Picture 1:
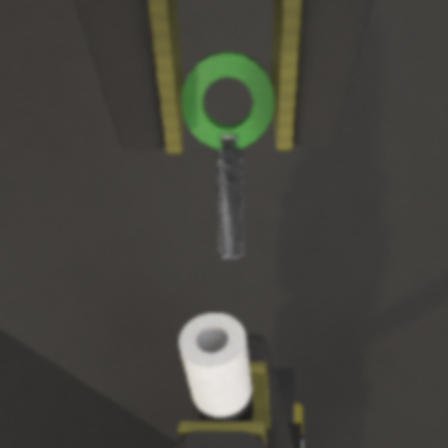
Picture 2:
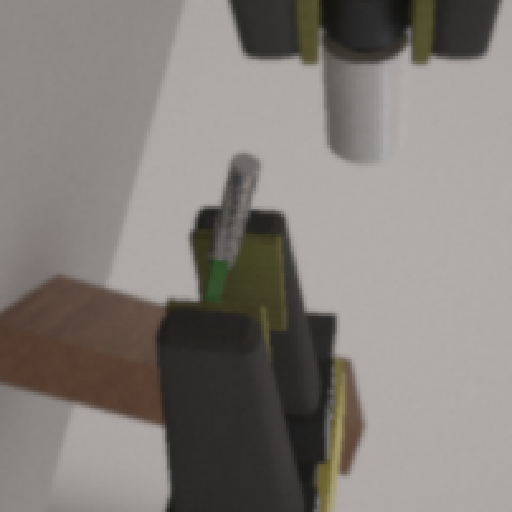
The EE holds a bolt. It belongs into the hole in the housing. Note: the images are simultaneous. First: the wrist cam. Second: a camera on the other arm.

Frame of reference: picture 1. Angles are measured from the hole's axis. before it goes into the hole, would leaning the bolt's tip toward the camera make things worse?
yes

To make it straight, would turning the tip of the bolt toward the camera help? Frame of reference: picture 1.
No

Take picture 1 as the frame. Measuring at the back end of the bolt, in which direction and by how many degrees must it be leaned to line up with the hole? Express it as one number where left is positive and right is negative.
+5°

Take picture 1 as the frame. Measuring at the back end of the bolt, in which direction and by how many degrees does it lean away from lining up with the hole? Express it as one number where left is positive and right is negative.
-5°

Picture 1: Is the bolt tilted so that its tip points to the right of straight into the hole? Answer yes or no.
no

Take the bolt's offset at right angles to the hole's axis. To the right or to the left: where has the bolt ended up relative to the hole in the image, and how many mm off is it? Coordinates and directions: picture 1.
To the right, 4.9 mm

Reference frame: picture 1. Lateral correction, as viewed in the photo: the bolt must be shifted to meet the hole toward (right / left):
Left

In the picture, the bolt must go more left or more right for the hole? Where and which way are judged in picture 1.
More left

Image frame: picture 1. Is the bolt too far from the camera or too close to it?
Too far from the camera, by 14.5 mm.

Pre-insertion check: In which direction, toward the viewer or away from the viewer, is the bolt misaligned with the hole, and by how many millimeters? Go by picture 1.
Away from the viewer, 14.5 mm

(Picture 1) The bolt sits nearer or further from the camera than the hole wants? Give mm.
Further, 14.5 mm.
